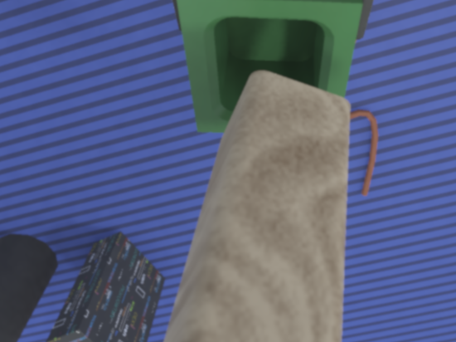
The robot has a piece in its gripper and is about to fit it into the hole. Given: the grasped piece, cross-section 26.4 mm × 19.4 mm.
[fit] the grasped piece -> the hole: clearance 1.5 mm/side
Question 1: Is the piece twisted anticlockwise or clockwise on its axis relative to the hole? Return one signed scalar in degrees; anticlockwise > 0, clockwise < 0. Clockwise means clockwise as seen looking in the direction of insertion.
-17.6
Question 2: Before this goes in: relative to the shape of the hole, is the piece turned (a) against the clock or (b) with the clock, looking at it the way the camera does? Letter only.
b
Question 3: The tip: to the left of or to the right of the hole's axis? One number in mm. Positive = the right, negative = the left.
3
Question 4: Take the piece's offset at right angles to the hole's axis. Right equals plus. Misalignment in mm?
3 mm
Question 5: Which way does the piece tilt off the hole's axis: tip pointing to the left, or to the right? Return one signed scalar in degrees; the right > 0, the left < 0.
6.4
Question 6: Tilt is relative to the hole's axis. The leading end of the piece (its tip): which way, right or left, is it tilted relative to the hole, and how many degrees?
Right, 6.4°
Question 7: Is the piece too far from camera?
Yes
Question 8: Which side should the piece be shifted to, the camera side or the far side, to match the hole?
The camera side, 1 mm.
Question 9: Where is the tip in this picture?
[281, 123]
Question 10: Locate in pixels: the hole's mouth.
[268, 76]
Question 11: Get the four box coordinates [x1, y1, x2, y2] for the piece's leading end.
[218, 65, 355, 170]
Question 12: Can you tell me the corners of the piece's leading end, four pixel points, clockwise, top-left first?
[254, 65], [355, 100], [302, 170], [218, 143]
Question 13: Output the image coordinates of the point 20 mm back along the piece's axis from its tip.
[264, 219]
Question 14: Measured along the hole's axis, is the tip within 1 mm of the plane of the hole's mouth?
no
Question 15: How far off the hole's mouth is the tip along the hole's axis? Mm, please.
12 mm
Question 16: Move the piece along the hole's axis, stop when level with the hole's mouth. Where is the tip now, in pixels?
[282, 79]
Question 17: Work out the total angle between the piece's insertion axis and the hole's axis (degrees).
6.4°
